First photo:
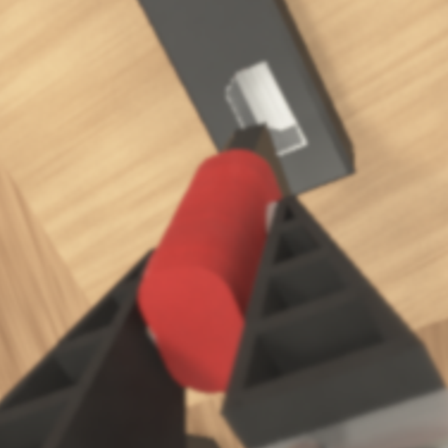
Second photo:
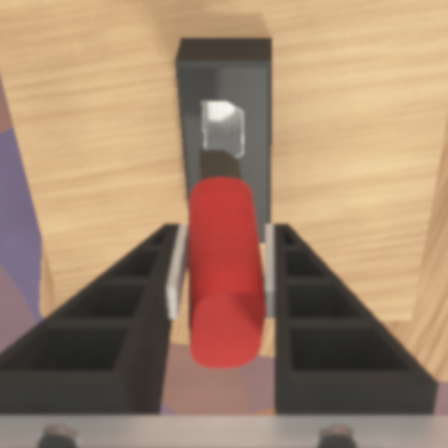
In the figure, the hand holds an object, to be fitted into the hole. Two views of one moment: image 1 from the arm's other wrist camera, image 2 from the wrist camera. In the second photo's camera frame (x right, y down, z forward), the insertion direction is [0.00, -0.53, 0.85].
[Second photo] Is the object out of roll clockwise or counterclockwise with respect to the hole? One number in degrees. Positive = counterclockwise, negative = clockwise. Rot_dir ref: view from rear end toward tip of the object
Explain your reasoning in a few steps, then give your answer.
Across its tip, its midline runs from (197, 180) to (236, 181)
Matched to the hole, that would run from (197, 182) to (236, 179)
So it's rolled about 6° clockwise
Answer: -6
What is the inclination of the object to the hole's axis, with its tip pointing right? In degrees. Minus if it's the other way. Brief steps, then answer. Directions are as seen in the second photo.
Tip at (216, 180)
30 mm back along its center line: (224, 277)
If it were straight, that would be at (206, 277)
The difference has a component of 17.9 px right
At about 5.12 px/mm, that's 17.9 / 5.12 = 3.5 mm
Its rear end leans asin(3.5 / 30) = 7° that way, so its tip points left
Answer: -7
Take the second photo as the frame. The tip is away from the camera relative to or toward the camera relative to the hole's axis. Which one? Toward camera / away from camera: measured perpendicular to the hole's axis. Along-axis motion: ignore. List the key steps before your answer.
The second photo: tip at (216, 180), hole at (223, 132)
The first photo: tip at (258, 172), hole at (262, 112)
Let g be the gap along the axis, d the offset away from the second photo's camera, and s the offset to the right in the second photo
s ≈ -0.3 mm
In the second photo it looks 11.4 mm out along the axis: 0.57 g + 0.83 d = 11.4
In the first photo it looks 10.7 mm out along the axis: 0.4 g - 0.82 d + 0.41 s = 10.7
Solving: g = 22.9 mm, d = -2.0 mm
Answer: toward
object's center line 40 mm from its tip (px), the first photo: (204, 318)
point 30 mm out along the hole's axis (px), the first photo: (250, 182)
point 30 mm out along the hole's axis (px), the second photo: (215, 206)
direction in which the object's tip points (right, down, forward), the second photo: [-0.12, -0.54, 0.84]
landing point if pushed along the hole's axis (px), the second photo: (222, 126)
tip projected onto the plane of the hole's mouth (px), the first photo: (267, 120)
